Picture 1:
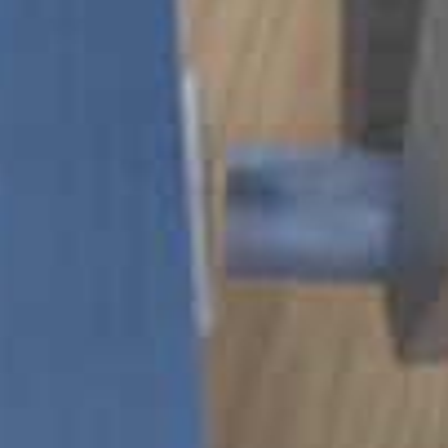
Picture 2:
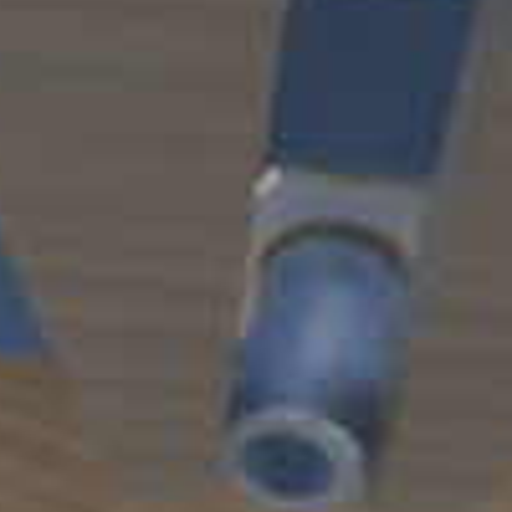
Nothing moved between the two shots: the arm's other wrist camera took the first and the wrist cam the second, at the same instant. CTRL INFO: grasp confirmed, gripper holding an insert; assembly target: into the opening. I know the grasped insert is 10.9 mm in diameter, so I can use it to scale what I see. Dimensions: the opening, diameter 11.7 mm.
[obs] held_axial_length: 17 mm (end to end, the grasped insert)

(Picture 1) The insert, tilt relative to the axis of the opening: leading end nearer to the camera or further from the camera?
Further
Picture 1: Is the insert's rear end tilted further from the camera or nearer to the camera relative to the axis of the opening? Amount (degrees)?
5° nearer
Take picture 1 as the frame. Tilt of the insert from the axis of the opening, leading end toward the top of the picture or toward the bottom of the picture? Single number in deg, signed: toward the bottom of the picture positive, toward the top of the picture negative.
-5
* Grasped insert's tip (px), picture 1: (226, 211)
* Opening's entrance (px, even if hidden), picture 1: (207, 212)
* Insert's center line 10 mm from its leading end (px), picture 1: (350, 217)
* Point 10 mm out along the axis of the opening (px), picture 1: (330, 208)
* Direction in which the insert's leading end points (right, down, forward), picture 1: [-1.00, -0.04, -0.04]
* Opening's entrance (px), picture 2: (333, 281)
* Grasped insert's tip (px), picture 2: (332, 296)
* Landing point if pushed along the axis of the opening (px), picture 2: (334, 281)
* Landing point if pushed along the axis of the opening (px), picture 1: (207, 212)
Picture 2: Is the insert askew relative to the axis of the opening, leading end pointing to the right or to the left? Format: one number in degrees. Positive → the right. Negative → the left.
7
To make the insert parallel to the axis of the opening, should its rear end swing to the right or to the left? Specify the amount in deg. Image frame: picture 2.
7° right
